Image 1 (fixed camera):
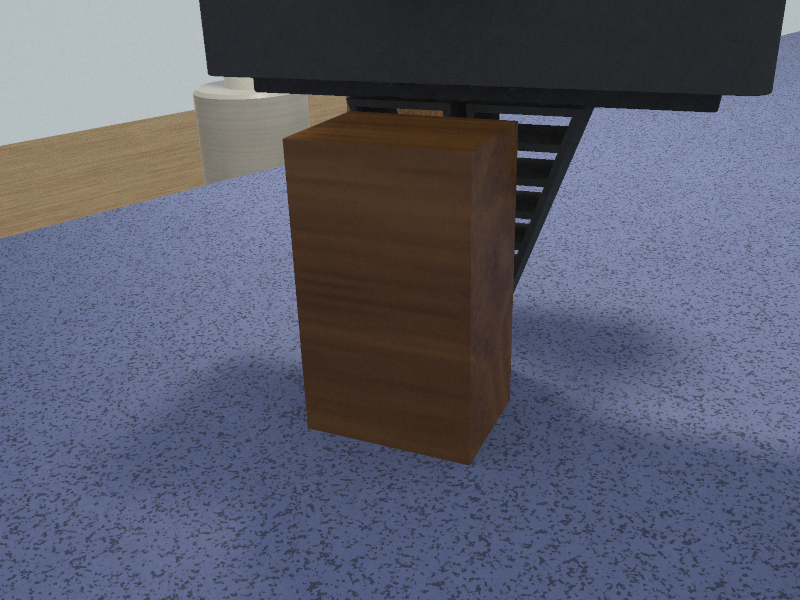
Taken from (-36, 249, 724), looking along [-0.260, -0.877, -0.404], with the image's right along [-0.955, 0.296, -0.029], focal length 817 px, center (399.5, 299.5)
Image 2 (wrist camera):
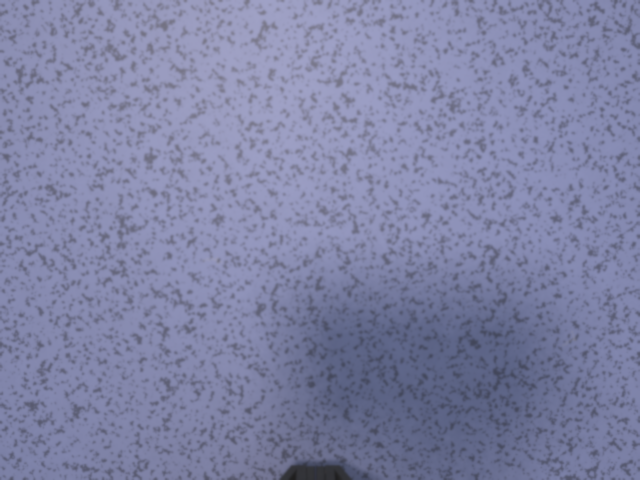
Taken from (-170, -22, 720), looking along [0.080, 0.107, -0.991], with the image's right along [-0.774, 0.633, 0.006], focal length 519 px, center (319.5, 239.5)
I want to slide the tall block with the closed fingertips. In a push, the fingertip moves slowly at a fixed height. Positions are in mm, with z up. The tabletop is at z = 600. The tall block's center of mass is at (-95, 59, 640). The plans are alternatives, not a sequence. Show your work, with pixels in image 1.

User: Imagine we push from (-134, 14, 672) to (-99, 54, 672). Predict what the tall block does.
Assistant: Center of mass: (407, 282)
Path: (481, 118) to (413, 158)
The push is 72 mm up, and the edge of the base is 17 mm past the center of mass.
Tipping takes table friction over about 0.2, and most tables have more.
Answer: It starts to tip over.

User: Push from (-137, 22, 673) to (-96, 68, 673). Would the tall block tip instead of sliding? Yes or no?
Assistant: Center of mass: (407, 282)
Path: (497, 118) to (418, 169)
The push is 73 mm up, and the edge of the base is 18 mm past the center of mass.
Tipping takes table friction over about 0.2, and most tables have more.
Answer: Yes
